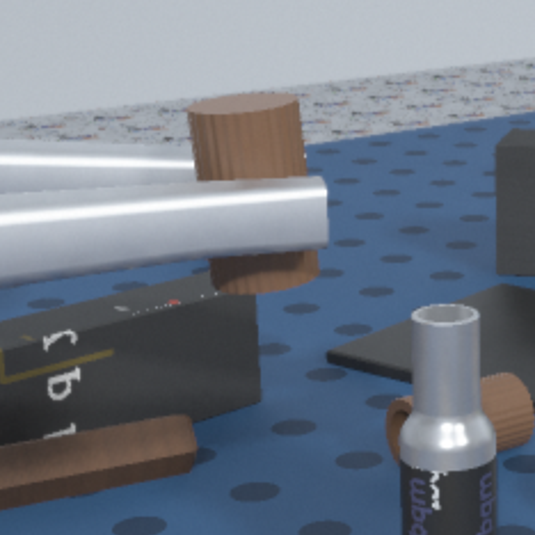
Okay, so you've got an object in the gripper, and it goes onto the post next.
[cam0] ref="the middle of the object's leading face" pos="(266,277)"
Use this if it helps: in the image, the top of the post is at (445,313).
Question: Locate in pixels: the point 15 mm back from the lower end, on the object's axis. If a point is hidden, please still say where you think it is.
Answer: (253,184)

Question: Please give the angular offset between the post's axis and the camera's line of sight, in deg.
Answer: 72.7

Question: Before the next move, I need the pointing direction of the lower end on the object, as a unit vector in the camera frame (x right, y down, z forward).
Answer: [0.06, 0.95, 0.31]

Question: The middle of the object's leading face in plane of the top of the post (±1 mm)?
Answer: No

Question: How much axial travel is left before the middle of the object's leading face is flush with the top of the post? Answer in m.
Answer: 0.0091 m

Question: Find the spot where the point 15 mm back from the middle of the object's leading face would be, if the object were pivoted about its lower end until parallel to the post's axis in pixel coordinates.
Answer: (261,184)

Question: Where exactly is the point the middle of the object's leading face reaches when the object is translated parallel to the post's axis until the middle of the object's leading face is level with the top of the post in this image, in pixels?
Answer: (269,333)

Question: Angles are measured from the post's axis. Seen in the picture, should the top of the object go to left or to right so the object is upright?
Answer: right

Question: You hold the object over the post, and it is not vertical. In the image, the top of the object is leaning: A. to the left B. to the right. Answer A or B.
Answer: A

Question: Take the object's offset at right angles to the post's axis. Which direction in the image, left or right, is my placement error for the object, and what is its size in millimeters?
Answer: Left, 28.2 mm

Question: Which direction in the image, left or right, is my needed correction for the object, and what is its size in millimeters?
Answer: Right, 28.2 mm

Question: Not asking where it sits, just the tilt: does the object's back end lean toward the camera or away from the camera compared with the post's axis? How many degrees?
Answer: 0.5 deg toward

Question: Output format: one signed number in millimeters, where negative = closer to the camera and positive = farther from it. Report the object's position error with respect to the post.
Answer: -6.8

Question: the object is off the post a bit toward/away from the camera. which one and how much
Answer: toward, 6.8 mm
